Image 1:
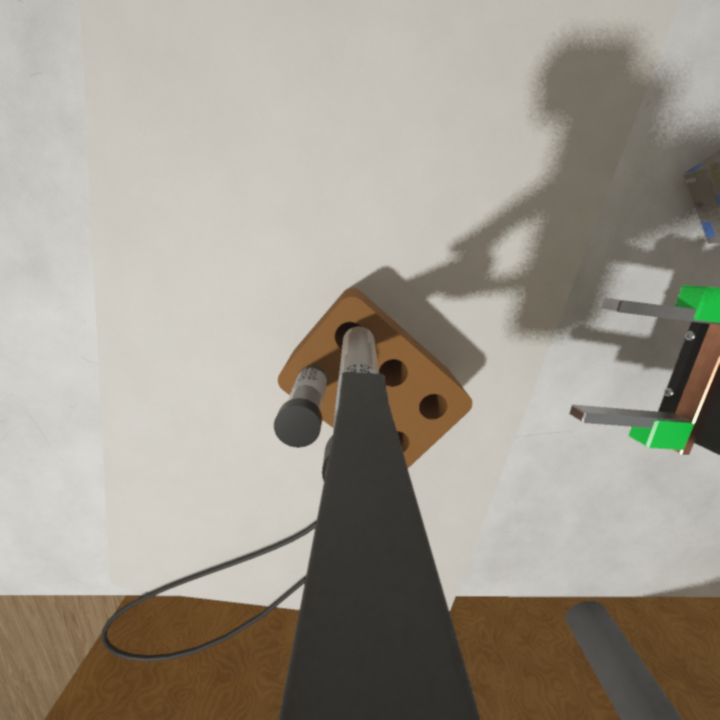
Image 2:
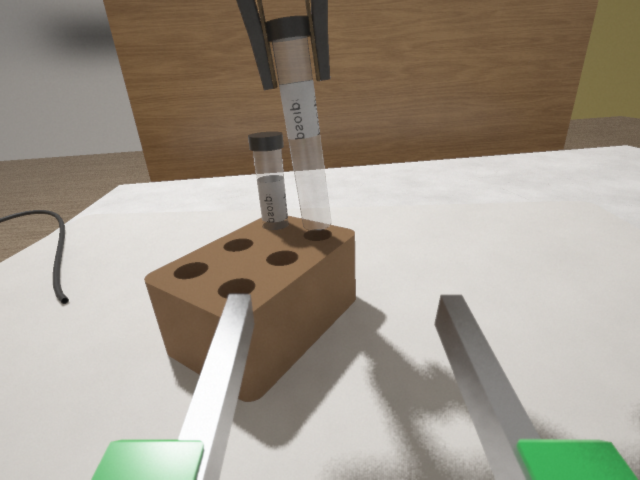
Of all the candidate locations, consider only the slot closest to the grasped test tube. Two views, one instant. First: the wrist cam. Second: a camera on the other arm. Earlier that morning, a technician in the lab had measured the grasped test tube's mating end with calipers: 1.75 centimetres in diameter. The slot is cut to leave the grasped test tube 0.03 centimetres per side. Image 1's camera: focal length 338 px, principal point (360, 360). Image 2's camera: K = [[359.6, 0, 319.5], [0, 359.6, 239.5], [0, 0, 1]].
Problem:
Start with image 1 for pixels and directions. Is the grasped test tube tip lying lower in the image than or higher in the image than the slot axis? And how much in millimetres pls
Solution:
0 mm
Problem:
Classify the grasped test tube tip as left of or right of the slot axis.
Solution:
Right
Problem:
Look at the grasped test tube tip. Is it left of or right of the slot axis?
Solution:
Right
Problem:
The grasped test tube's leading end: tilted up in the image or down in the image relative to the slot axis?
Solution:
Up
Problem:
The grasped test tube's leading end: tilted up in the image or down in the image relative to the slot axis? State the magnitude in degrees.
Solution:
Up, 5°
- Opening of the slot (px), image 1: (349, 336)
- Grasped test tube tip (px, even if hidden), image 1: (358, 340)
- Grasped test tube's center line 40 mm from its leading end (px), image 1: (359, 370)
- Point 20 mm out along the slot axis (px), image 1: (349, 346)
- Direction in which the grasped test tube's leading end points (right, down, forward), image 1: [-0.01, -0.39, 0.92]
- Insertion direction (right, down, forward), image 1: [-0.02, -0.31, 0.95]
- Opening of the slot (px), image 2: (317, 234)
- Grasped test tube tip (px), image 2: (317, 225)
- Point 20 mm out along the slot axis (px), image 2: (315, 204)
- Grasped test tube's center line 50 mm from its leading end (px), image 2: (305, 141)
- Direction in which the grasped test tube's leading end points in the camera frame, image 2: [0.13, 0.89, 0.43]
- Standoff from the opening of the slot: 9 mm
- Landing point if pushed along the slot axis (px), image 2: (318, 238)
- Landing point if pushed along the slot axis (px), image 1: (358, 337)
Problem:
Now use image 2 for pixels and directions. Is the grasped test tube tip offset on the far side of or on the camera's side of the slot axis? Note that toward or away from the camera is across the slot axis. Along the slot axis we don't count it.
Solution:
Camera's side
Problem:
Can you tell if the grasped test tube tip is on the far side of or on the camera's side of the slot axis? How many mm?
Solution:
Camera's side, 5 mm
